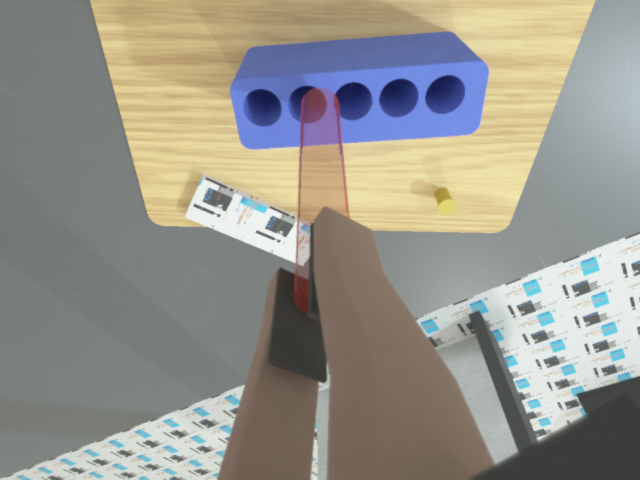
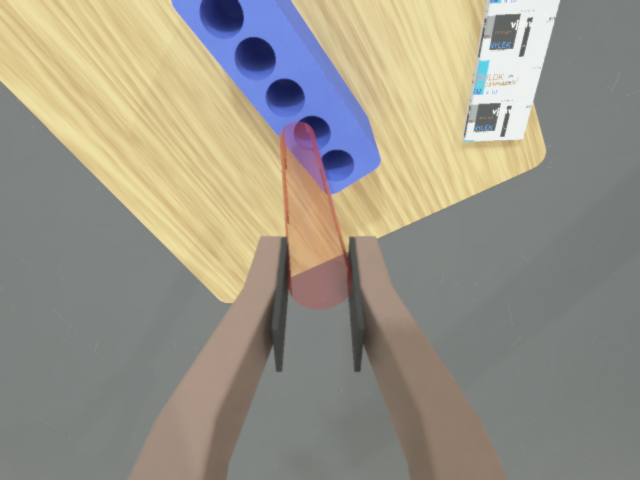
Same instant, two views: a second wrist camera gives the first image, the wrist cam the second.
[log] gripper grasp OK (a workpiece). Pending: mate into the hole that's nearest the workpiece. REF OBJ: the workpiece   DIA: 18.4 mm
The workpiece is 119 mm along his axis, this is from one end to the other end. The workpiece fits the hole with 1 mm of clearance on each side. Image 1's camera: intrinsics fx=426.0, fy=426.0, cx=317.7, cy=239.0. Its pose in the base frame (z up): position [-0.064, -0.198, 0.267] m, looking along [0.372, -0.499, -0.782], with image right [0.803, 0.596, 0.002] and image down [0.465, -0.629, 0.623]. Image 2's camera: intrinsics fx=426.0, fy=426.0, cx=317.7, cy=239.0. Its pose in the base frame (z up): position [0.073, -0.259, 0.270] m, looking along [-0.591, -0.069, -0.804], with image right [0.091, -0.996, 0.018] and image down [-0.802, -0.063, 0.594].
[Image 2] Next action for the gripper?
Tilt the workpiece's back end 4 degrees left and 4 degrees to the far side, pivoting on its leading end. Shift the workpiece 8 mm right and 3 mm to the far side. Then push it straight in.
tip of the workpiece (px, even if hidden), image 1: (319, 104)
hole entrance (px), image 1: (307, 105)
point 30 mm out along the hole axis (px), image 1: (306, 129)
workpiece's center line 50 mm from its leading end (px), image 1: (321, 162)
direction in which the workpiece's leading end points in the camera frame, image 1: [-0.01, -0.70, 0.72]
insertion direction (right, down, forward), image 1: [0.00, -0.62, 0.78]
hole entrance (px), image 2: (312, 133)
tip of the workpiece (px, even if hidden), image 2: (297, 138)
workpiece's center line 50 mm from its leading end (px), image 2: (304, 179)
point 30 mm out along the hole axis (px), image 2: (312, 158)
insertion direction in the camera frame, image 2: [-0.02, -0.59, 0.80]
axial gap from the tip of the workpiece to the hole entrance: 13 mm
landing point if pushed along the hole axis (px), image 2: (297, 128)
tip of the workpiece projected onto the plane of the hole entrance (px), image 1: (319, 95)

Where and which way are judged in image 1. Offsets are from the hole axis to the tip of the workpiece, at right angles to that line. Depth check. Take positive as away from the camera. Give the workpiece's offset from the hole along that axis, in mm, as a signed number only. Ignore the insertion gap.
-5

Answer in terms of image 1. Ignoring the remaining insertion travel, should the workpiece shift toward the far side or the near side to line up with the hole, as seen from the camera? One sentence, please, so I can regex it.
It should shift toward the far side.

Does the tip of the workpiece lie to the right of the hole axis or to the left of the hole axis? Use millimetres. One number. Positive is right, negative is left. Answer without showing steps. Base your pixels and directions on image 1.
6

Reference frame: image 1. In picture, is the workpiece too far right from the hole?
Yes

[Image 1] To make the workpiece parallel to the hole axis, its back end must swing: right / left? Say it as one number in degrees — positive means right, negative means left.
-1
